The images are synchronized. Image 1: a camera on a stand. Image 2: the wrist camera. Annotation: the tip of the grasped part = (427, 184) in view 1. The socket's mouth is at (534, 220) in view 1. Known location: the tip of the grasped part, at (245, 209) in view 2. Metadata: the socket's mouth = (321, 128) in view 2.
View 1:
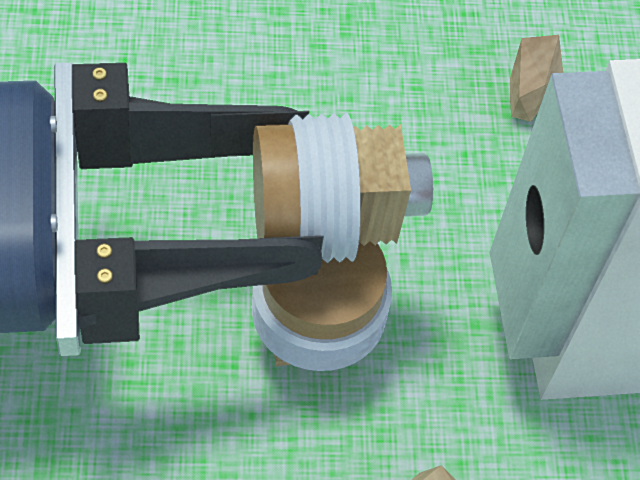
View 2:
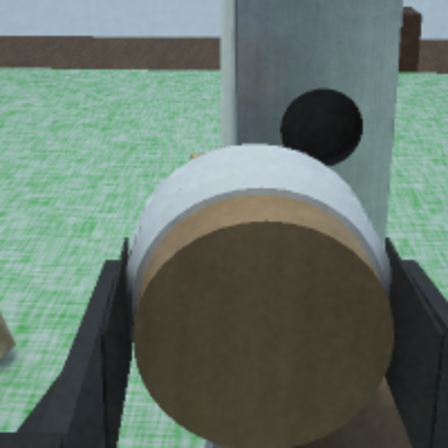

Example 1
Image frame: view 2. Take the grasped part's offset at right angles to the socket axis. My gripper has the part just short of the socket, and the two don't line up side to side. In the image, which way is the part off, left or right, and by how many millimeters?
Left, 23 mm

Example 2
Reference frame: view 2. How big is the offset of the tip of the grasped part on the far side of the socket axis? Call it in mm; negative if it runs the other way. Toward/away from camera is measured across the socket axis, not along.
3

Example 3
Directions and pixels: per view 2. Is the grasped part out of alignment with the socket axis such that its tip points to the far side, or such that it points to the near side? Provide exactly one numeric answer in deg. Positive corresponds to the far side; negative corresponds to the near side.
0.8

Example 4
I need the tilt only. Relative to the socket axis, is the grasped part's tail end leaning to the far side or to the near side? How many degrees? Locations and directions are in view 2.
near side, 0.8°

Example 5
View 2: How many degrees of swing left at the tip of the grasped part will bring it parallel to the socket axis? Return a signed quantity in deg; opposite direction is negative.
-0.1
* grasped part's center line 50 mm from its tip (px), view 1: (265, 190)
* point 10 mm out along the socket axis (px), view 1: (501, 221)
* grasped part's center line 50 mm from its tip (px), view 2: (262, 333)
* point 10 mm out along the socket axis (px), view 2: (328, 140)
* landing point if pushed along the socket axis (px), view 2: (239, 166)
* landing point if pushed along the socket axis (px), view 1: (516, 179)
